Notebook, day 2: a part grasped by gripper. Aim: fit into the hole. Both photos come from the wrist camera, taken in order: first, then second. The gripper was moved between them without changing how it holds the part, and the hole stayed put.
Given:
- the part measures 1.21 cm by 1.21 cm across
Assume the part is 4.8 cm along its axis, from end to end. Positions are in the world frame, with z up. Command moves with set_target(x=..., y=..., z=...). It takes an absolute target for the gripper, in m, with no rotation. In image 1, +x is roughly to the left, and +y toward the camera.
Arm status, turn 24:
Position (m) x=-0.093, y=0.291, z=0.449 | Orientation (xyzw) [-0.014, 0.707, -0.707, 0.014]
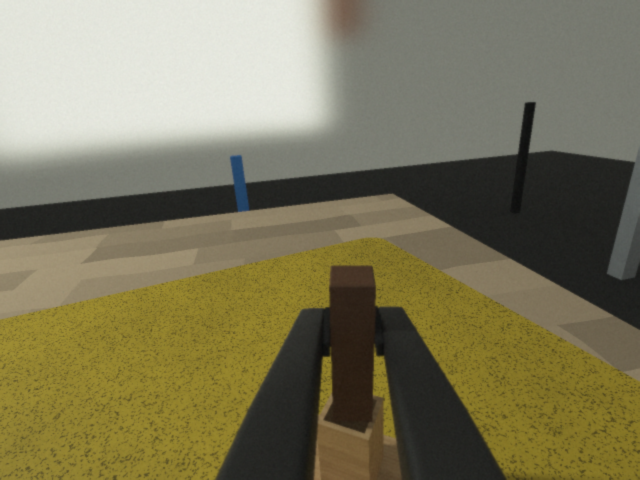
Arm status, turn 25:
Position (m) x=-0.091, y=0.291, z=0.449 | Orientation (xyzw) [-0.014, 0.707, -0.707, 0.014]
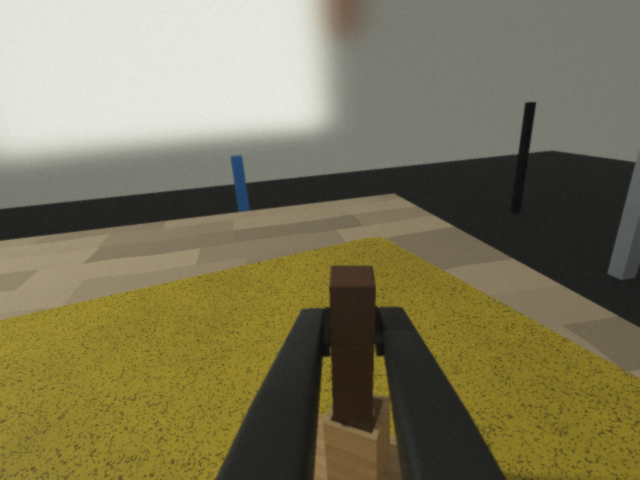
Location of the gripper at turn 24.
x=-0.093, y=0.291, z=0.449
